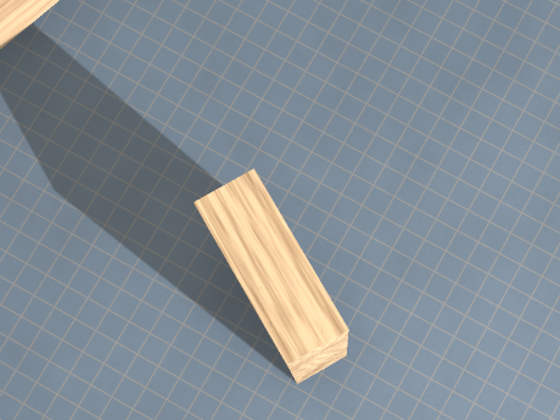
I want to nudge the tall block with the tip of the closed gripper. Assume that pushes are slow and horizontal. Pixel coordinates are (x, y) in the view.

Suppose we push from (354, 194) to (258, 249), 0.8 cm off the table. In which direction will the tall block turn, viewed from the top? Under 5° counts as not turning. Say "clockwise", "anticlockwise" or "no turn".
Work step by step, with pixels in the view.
In the view, it goes mostly left.
The center of mass is at (277, 286). Projected to the push's height, it's at (282, 301).
The push's line passes above the center of mass.
Pushing left, above the center of mass, turns it counterclockwise.
Answer: anticlockwise
